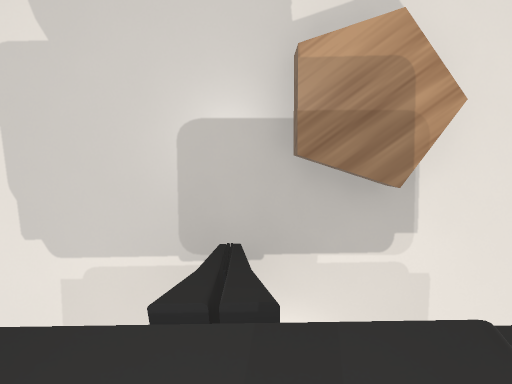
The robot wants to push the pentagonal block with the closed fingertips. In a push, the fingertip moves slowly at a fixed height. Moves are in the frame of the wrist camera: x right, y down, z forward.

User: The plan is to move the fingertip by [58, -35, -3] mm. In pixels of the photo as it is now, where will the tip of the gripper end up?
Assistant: [418, 145]

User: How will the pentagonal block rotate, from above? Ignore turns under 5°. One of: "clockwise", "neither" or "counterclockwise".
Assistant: counterclockwise
